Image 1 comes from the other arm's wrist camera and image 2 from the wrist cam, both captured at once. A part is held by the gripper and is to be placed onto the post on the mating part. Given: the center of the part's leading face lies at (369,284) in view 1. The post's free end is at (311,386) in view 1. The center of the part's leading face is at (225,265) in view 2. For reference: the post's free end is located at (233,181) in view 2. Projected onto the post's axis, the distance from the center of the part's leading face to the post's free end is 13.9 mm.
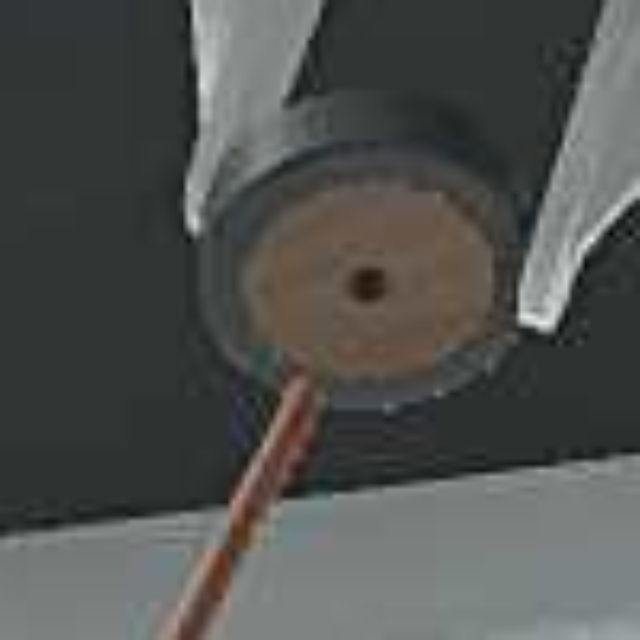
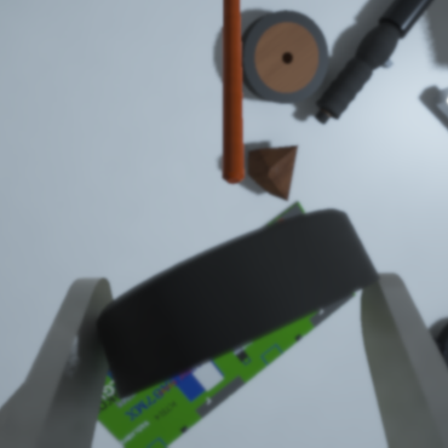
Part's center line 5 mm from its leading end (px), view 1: (367,256)
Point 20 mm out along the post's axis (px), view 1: (378,254)
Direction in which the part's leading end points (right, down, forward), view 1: [0.03, 0.62, -0.78]
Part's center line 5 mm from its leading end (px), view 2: (239,299)
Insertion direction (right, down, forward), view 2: [-0.02, -0.86, 0.51]
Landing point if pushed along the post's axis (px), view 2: (225,176)
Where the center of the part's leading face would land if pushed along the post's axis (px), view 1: (322,378)
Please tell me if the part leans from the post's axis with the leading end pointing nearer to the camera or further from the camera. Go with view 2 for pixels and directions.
Nearer
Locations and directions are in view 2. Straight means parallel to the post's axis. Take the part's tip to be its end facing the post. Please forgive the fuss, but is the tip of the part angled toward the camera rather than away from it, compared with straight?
Yes
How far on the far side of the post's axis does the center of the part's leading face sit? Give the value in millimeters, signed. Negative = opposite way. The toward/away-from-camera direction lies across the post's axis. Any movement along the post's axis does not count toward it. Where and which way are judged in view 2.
-2
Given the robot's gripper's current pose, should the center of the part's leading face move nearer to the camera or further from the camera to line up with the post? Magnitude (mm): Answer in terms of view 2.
Further, 2 mm
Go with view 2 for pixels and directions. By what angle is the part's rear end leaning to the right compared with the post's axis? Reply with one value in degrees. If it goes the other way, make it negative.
23
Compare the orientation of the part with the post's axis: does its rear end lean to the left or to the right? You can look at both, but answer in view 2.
Right
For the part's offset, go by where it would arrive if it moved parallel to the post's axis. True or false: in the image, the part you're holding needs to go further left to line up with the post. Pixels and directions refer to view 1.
True
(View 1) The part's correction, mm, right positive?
-1 mm
